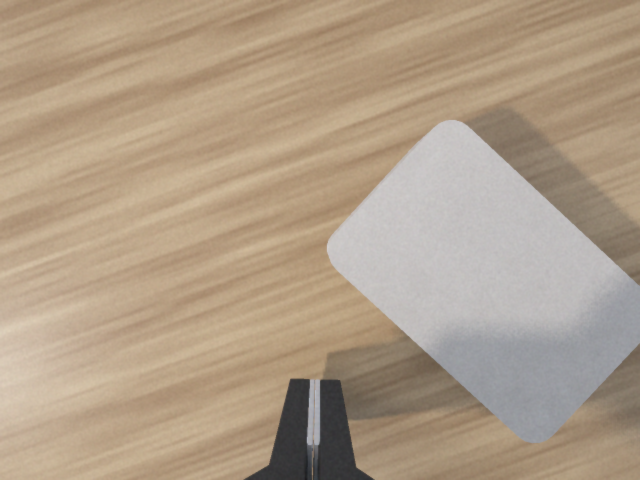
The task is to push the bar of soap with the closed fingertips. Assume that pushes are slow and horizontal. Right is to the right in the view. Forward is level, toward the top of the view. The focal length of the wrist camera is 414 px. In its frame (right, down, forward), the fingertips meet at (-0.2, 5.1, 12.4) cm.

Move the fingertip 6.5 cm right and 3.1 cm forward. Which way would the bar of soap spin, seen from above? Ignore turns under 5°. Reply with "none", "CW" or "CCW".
CCW

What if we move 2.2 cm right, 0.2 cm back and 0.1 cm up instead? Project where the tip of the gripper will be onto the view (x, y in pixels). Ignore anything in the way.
(387, 419)
